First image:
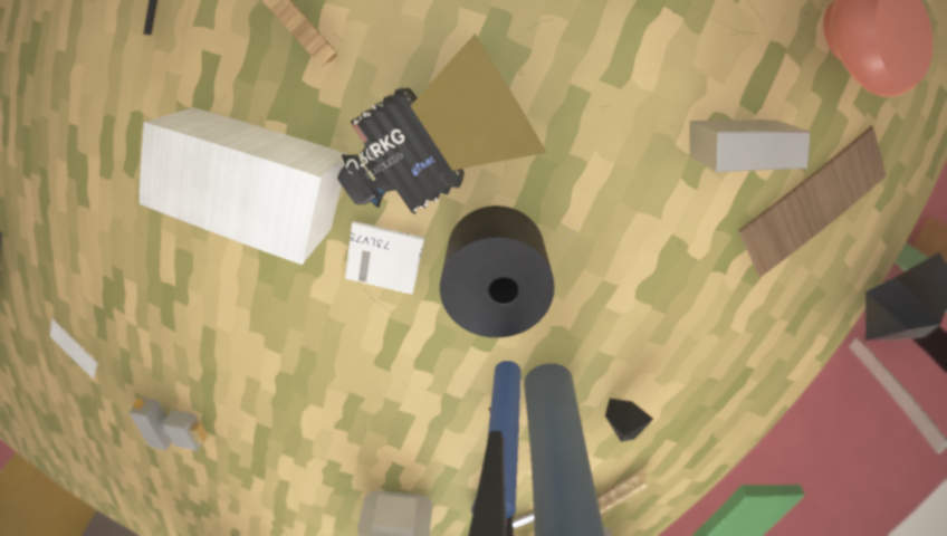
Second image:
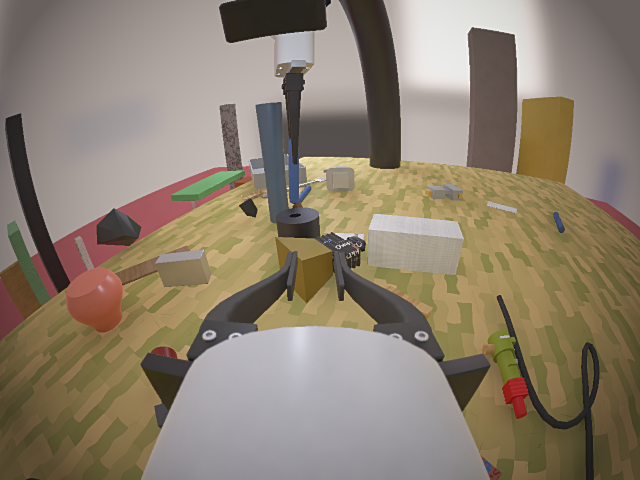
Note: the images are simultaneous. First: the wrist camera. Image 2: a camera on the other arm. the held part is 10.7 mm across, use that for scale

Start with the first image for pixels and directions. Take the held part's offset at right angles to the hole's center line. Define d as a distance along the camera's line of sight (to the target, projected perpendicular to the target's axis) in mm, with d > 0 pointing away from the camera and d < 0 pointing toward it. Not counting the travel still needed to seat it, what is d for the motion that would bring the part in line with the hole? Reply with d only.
-35.4
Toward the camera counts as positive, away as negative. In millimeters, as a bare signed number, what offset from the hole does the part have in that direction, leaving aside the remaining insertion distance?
-35.4
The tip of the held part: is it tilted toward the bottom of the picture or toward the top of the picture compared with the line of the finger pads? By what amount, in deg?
down, 1°
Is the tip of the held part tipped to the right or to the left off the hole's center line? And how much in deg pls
right, 4°
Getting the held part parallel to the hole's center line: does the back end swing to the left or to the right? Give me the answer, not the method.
right
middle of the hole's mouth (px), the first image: (503, 291)
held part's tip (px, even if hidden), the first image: (507, 367)
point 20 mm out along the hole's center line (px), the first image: (505, 322)
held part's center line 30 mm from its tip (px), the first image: (504, 420)
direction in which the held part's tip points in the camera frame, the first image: [0.10, -0.45, 0.89]
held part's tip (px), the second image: (294, 202)
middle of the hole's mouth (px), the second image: (294, 215)
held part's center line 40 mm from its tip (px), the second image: (293, 166)
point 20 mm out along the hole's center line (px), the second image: (293, 195)
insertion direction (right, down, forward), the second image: [0.05, 0.90, 0.44]
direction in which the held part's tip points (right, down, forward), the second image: [-0.02, 0.90, 0.44]
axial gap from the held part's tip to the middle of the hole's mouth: 0.3 mm
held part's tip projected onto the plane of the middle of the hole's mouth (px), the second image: (294, 203)
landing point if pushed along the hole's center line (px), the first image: (507, 367)
